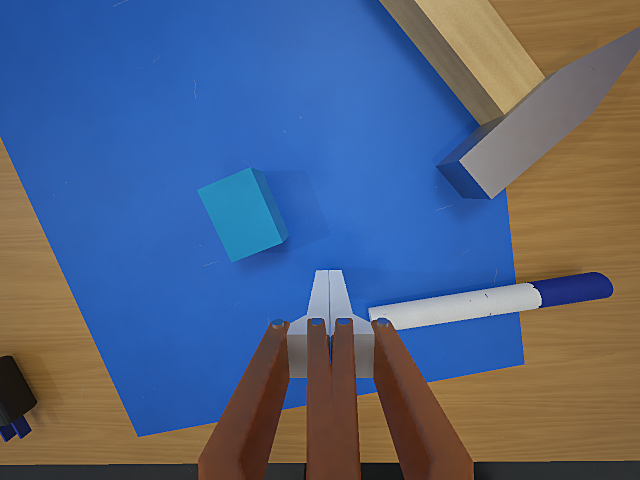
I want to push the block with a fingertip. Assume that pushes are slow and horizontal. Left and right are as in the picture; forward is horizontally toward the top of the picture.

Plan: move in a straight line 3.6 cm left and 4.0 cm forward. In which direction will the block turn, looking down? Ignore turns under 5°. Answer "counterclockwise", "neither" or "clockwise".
counterclockwise
